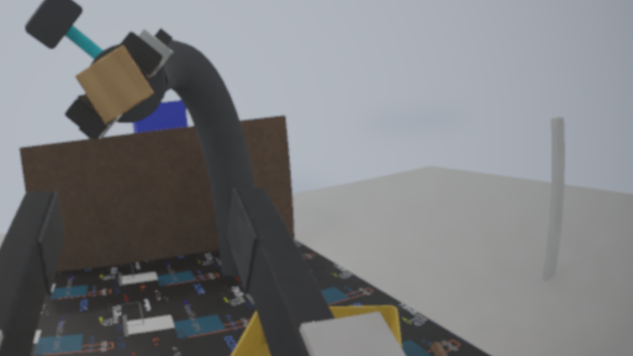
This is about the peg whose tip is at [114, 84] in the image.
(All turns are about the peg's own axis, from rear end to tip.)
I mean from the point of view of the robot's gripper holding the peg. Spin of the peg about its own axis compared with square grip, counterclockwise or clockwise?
counterclockwise
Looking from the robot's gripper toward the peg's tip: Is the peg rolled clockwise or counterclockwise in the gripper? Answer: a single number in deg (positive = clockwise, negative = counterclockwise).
-18.5
